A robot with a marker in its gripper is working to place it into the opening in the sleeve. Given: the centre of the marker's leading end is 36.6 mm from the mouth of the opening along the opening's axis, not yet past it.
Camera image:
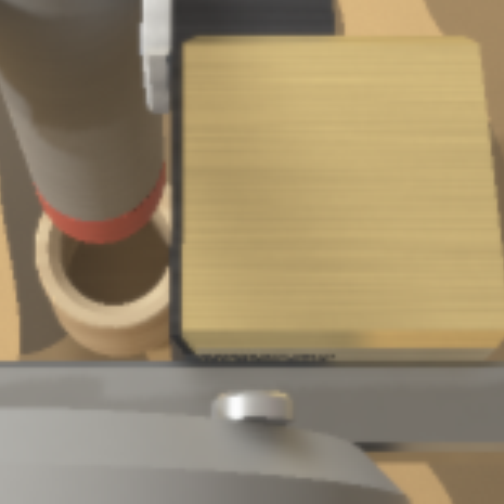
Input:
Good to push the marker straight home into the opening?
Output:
Yes. It's lined up and straight, so push it straight in.
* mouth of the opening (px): (115, 243)
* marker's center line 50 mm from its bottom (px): (75, 47)
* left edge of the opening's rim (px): (58, 243)
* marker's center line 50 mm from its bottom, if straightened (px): (73, 48)
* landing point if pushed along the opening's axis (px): (116, 243)
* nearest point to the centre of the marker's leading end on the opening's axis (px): (101, 179)
